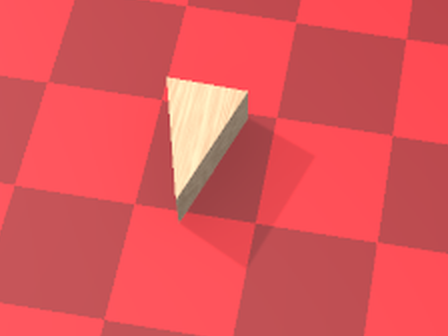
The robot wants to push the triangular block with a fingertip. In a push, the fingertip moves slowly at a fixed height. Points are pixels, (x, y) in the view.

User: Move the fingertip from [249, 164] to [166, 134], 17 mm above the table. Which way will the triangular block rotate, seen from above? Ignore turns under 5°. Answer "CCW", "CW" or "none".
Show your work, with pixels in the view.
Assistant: In the view, it goes mostly left.
The center of mass is at [198, 134]. Projected to the push's height, it's at [197, 129].
The push's line passes below the center of mass.
Pushing left, below the center of mass, turns it clockwise.
Answer: CW
